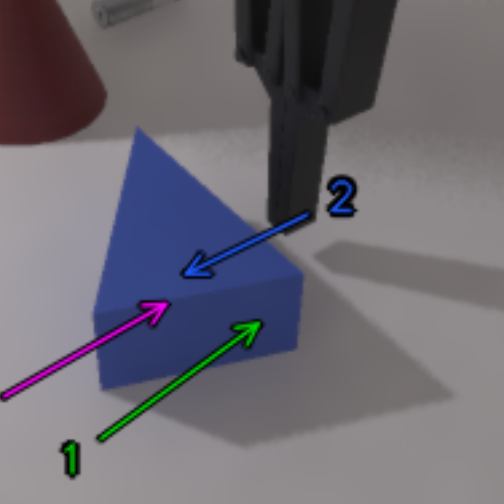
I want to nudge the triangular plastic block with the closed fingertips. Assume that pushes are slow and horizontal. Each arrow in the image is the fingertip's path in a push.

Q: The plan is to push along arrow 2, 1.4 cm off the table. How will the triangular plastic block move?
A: It slides along with almost no turn.
